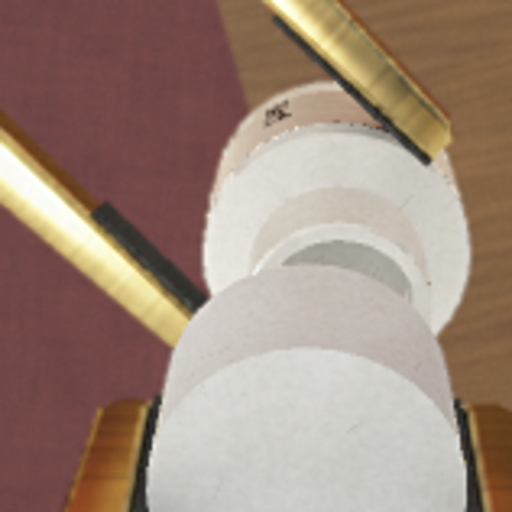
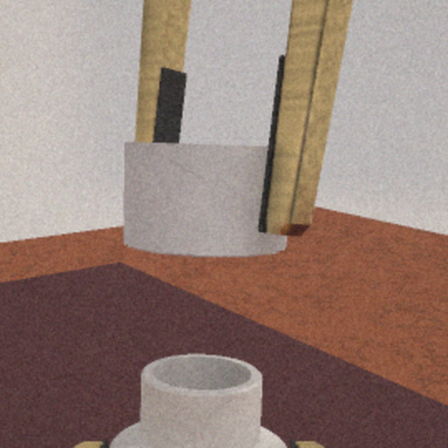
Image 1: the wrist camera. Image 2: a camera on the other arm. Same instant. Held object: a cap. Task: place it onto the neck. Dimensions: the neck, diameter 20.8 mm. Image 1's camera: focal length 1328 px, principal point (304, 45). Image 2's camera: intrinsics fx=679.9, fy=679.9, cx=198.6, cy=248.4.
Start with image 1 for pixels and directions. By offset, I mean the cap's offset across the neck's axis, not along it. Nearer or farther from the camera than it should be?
nearer
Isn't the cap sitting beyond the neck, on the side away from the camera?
No
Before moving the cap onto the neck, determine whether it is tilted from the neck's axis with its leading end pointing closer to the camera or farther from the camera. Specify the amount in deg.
0°
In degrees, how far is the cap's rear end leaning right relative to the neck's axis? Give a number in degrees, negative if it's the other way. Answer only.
0
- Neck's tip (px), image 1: (338, 312)
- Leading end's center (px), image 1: (307, 392)
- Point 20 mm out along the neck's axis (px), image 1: (342, 408)
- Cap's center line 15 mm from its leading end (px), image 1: (306, 487)
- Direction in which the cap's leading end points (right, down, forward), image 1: [0.01, -0.26, 0.96]
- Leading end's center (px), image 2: (204, 244)
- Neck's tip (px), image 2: (202, 372)
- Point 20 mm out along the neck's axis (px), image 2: (205, 257)
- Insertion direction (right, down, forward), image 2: [-0.03, 0.99, 0.15]
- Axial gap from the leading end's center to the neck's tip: 22.9 mm
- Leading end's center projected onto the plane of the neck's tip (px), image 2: (200, 381)
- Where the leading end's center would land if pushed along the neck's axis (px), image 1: (308, 283)
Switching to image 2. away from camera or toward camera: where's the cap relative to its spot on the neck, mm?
toward camera, 4.7 mm
